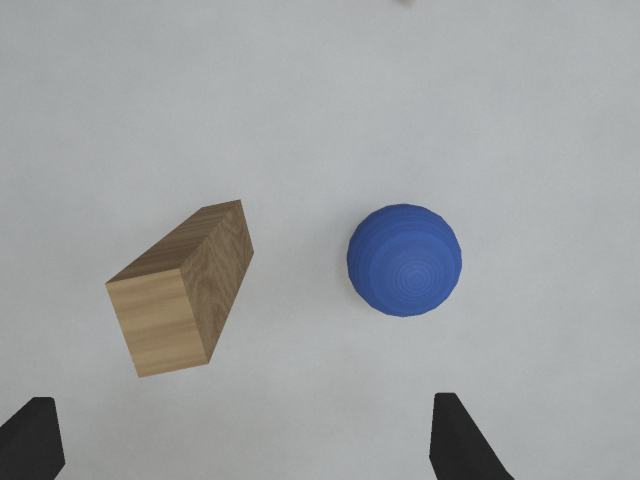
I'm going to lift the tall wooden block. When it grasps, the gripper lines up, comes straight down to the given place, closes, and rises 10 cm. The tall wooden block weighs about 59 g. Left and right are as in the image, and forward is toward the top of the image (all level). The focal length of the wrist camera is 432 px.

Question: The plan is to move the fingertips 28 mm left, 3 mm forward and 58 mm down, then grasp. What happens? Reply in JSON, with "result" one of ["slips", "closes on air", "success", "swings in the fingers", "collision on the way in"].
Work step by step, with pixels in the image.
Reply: Open fingertips: (67, 332) and (328, 330)
Their height above the table: 85 mm
Way in: clear.
The fingers overlap it by 41 mm from their tips.
Width at the pads: 23 mm
Once gripped, the pads press on it about 5° from head-on.
Weight: about 59 g
Center of mass: (204, 263), 16 mm horizontally from the middle of where it's gripped
The pads can hold that.
Answer: {"result": "success"}

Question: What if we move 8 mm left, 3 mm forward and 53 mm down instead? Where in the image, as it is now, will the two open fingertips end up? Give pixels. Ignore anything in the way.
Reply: (110, 337) and (376, 335)
